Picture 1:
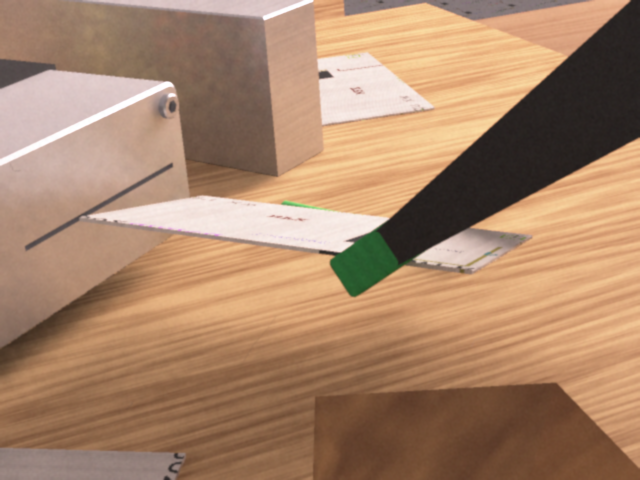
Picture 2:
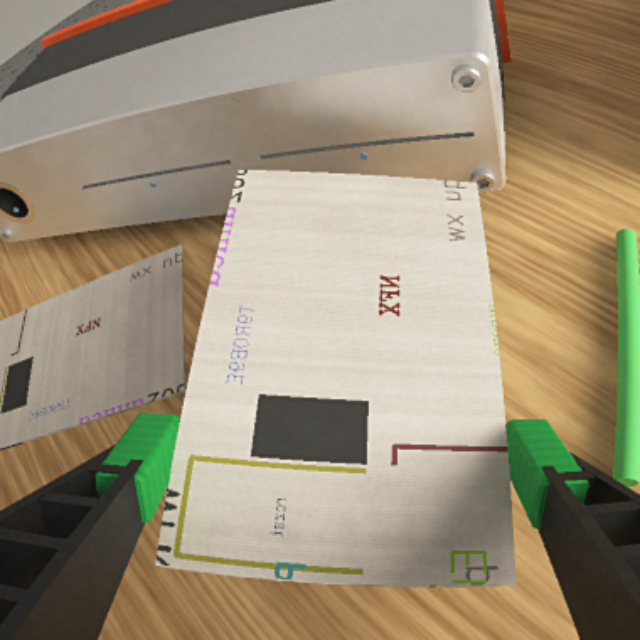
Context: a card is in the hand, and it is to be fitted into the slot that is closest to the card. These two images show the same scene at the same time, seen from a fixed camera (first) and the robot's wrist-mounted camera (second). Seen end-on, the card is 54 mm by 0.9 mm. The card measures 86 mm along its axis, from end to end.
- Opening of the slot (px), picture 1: [105, 203]
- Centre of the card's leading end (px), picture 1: [146, 207]
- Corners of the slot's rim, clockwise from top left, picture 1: [27, 244], [170, 163], [171, 168], [28, 249]
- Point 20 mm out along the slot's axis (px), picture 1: [172, 215]
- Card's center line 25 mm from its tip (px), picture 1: [241, 219]
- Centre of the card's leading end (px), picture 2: [357, 175]
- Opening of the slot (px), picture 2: [360, 144]
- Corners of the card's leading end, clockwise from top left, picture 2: [244, 169], [470, 181], [470, 184], [245, 172]
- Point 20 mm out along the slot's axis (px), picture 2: [346, 202]
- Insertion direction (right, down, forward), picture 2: [0.16, -0.81, 0.57]
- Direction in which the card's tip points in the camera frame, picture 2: [0.04, -0.81, 0.59]
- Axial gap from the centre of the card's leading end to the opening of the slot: 1.15 cm
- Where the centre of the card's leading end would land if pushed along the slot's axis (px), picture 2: [365, 143]
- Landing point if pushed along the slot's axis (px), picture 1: [108, 200]
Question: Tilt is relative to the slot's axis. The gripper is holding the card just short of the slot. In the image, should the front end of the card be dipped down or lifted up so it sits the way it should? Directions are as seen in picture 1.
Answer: up
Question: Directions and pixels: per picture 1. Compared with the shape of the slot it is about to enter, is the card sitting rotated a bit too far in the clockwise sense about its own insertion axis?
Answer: Yes
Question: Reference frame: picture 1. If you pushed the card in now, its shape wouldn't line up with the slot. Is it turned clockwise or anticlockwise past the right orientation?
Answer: It's turned clockwise past it.
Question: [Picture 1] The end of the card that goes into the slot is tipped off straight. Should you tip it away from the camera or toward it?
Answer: away
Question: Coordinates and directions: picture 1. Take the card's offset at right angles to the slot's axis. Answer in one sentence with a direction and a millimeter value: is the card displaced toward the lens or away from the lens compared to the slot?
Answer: It is displaced 1.1 mm away from the lens.
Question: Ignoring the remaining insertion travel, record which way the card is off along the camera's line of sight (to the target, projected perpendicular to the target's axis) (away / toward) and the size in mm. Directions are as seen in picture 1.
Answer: Away, 1.1 mm
